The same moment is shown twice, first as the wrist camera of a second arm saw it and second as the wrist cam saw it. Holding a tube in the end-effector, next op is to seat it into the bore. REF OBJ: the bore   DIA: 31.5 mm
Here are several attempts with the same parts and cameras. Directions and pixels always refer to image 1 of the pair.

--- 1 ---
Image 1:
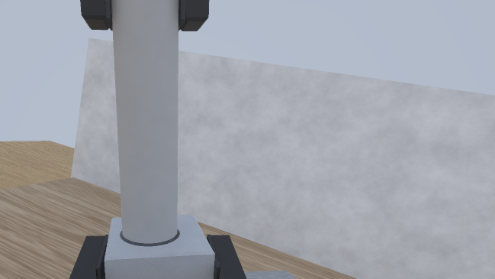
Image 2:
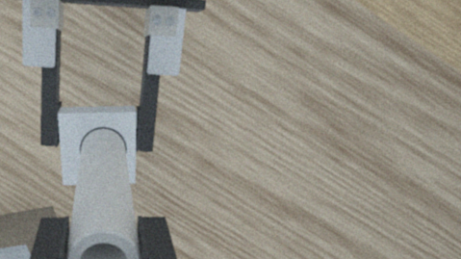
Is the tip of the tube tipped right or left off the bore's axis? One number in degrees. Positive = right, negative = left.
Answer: 0.0

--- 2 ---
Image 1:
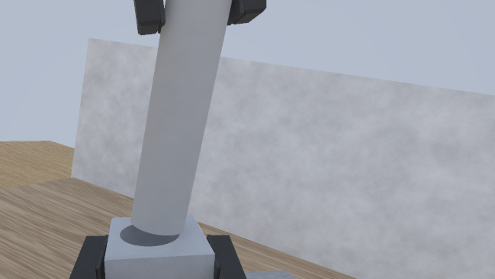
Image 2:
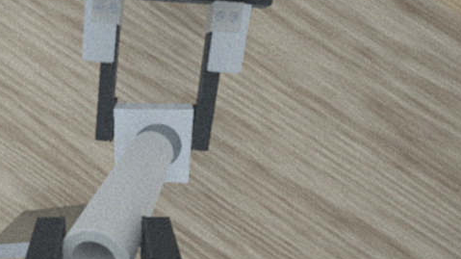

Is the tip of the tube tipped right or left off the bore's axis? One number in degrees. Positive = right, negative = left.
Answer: -10.6
